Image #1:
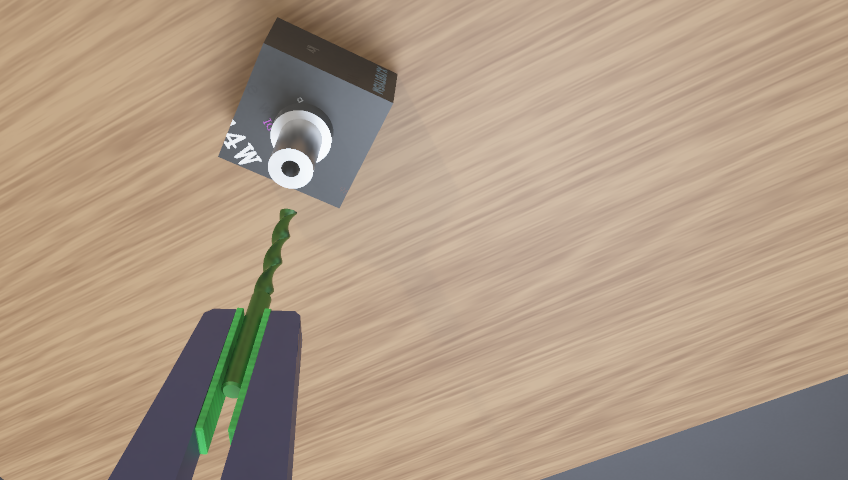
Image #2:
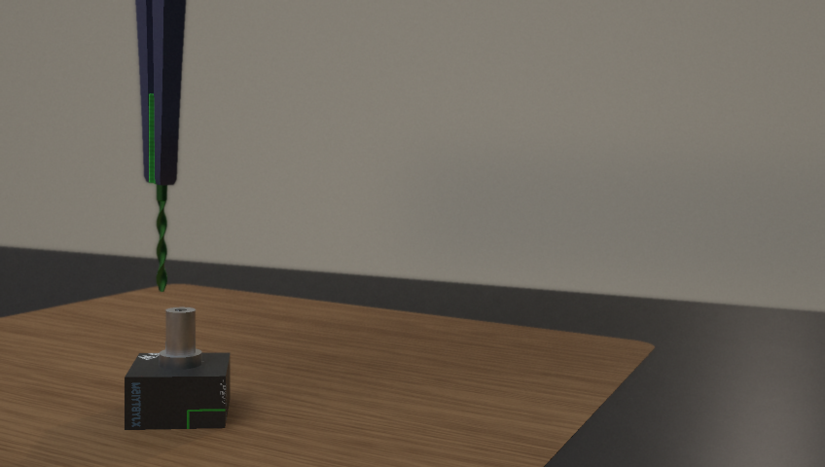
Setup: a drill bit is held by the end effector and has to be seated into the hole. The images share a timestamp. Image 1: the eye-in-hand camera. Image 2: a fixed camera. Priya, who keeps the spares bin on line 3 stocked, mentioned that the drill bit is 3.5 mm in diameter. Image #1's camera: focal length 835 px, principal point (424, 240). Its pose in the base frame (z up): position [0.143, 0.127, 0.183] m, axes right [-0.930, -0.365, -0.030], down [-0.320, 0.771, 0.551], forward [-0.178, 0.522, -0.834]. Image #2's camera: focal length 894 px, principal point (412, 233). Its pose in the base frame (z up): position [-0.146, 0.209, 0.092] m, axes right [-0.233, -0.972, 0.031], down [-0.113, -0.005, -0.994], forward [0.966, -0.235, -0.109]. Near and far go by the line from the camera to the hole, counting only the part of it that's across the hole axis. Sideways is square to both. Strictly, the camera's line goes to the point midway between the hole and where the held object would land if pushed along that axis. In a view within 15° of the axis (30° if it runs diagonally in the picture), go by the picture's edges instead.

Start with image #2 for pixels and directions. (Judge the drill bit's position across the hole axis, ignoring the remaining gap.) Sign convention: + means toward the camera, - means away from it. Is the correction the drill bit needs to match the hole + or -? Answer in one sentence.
The correction is -.
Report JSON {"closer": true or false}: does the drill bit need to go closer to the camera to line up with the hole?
{"closer": false}
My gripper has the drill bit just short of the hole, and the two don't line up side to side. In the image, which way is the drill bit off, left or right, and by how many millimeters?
Left, 5.8 mm
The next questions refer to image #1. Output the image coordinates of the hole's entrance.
(290, 168)
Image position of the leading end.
(288, 212)
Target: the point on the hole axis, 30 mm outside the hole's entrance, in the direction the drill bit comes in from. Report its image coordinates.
(262, 252)
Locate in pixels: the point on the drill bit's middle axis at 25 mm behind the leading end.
(265, 286)
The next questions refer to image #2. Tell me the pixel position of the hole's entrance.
(180, 309)
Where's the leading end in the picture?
(161, 290)
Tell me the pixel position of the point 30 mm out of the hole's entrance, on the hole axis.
(180, 216)
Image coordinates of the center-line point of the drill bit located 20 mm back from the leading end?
(161, 227)
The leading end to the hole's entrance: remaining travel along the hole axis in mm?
6.6 mm
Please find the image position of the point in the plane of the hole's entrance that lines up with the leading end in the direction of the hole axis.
(161, 311)
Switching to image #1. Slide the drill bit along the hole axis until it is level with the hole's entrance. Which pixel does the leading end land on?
(293, 195)
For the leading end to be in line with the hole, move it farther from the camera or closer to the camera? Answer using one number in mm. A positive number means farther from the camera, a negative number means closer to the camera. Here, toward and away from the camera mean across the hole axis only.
-5.8
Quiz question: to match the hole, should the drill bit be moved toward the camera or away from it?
Toward it
